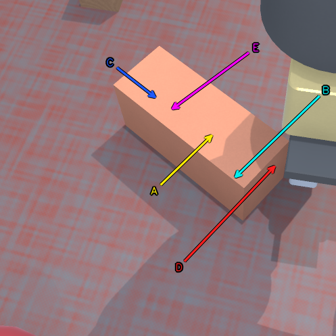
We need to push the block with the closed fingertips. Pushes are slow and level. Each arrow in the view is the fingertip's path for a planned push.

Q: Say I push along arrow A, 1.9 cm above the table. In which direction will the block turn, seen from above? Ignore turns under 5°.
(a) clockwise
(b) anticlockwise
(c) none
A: b
